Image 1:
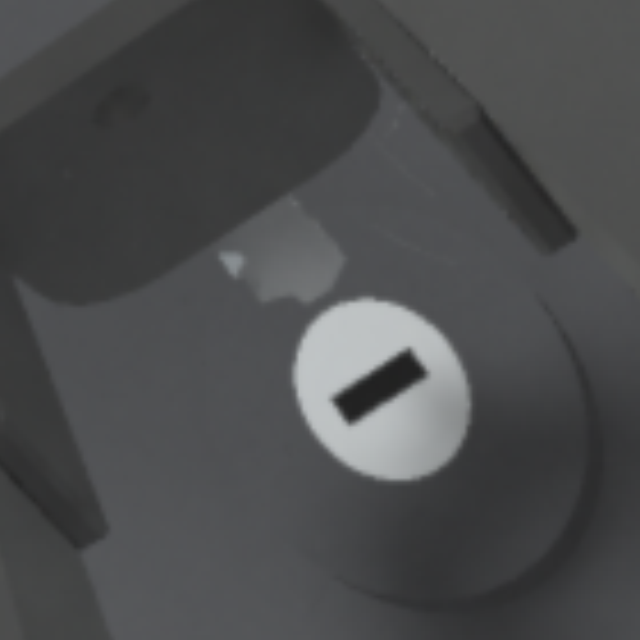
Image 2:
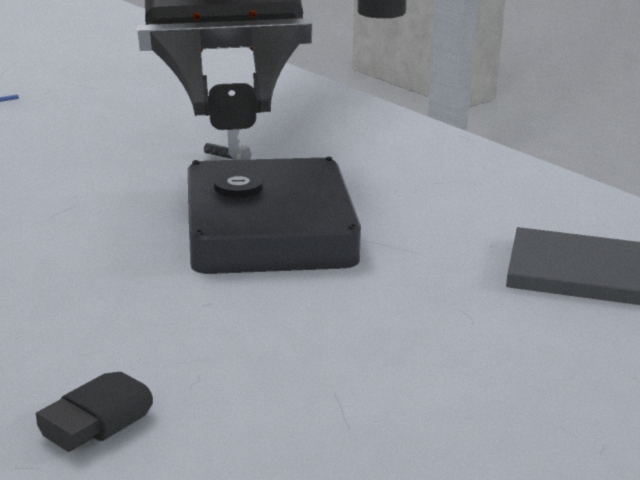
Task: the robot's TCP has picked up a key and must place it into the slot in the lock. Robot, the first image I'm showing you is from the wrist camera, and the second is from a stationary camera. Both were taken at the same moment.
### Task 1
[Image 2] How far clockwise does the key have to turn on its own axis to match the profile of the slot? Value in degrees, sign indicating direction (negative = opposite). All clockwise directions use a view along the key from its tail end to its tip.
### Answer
0
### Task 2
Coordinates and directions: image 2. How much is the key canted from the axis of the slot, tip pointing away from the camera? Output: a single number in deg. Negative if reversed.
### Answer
-1
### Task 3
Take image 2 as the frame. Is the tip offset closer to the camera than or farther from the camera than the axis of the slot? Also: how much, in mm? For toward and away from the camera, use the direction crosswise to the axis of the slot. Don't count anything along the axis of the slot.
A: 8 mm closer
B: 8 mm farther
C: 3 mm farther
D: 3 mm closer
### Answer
D
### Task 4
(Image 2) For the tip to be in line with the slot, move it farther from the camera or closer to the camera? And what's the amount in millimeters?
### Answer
3 mm farther
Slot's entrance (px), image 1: (379, 386)
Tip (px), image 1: (310, 286)
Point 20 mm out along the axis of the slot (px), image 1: (292, 314)
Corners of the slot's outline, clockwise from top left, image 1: (329, 398), (409, 346), (430, 375), (349, 427)
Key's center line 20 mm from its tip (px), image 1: (220, 196)
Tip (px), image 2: (235, 157)
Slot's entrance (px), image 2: (238, 180)
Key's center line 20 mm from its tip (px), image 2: (233, 125)
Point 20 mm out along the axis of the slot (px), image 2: (237, 149)
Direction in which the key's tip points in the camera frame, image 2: [0.01, 0.90, 0.43]
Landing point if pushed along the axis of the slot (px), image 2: (235, 182)
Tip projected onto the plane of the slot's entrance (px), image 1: (377, 344)
